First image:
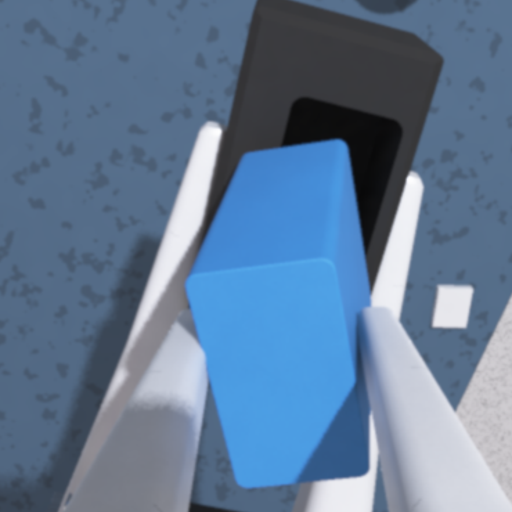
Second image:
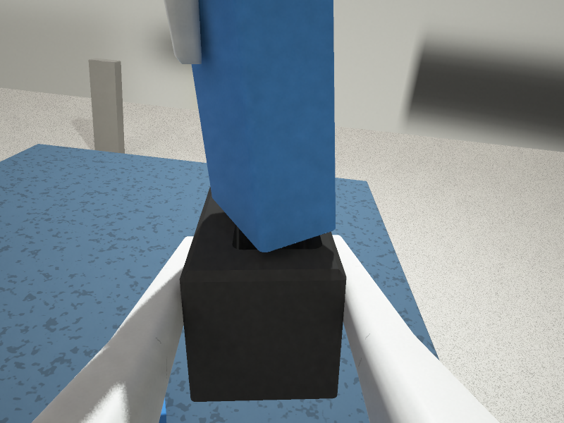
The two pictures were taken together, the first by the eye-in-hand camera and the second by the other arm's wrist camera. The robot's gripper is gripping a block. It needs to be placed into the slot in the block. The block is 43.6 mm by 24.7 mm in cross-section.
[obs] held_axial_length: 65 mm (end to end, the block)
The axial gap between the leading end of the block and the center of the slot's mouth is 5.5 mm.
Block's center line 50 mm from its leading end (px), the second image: (253, 46)

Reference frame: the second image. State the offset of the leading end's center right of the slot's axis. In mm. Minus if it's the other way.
-2

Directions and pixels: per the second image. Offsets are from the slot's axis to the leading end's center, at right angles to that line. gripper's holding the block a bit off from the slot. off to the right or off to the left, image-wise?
to the left
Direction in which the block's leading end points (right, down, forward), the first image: [0.06, -0.45, 0.89]
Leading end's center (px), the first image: (308, 234)
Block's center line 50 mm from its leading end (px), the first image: (289, 338)

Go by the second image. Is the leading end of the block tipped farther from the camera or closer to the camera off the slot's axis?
Farther

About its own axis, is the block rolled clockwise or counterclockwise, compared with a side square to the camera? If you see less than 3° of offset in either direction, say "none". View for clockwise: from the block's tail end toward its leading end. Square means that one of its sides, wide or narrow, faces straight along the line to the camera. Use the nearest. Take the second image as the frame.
Counterclockwise
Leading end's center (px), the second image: (268, 211)
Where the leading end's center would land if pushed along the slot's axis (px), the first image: (307, 226)
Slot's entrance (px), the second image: (275, 218)
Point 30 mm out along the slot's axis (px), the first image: (332, 243)
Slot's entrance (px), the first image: (325, 200)

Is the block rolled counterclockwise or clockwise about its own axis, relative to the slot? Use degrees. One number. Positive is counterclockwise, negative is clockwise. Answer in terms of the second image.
24.2
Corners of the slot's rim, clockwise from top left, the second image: (239, 194), (308, 194), (323, 248), (231, 249)
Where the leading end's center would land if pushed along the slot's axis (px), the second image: (268, 227)

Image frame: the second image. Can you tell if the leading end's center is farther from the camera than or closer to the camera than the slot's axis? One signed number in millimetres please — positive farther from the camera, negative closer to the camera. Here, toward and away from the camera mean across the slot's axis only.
-7

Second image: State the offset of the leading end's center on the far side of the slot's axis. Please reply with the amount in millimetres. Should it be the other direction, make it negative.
-7

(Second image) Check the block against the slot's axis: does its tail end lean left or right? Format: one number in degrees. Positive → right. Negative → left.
-4.5

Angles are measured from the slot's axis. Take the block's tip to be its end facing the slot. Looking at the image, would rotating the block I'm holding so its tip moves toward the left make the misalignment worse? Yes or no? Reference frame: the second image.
No

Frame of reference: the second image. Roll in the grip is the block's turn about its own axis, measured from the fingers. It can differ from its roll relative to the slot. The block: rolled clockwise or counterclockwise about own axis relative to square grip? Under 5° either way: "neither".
Counterclockwise
